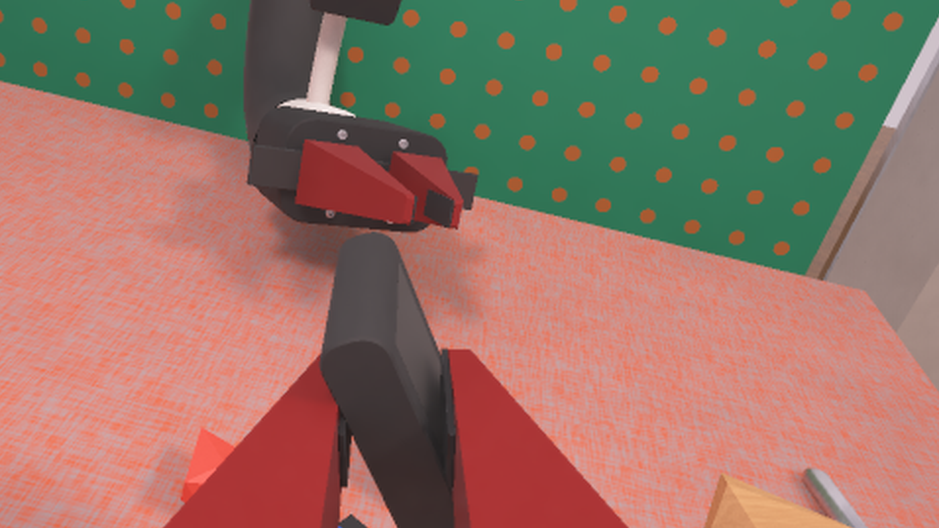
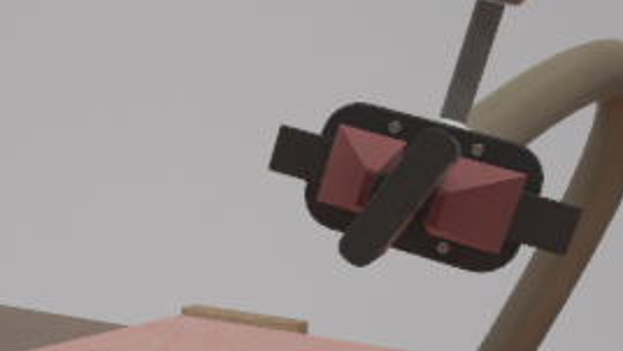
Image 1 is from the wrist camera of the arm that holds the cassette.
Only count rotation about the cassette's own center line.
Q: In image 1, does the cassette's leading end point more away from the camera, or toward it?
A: Away
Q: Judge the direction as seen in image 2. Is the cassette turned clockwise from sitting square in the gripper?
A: Yes
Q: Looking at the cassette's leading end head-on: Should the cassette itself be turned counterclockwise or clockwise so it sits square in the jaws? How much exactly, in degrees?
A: Counterclockwise, 20°
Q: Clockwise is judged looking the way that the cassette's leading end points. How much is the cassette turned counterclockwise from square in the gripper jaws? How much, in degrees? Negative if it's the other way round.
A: 20
